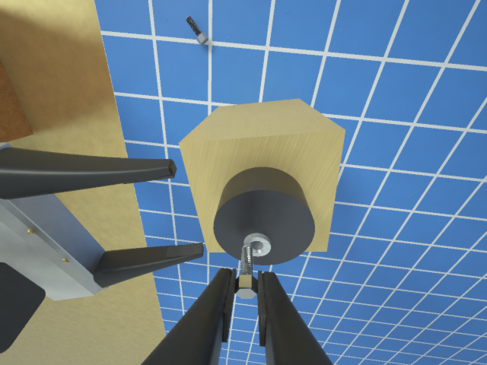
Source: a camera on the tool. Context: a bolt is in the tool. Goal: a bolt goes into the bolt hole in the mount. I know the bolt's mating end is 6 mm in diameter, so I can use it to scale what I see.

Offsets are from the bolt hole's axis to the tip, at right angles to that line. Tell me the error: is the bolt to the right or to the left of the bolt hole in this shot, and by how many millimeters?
To the left, 5 millimeters
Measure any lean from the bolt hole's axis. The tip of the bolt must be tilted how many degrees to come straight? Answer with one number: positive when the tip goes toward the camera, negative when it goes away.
-4°
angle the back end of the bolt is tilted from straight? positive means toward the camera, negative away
-4°
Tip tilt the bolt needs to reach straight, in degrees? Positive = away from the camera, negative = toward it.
+4°
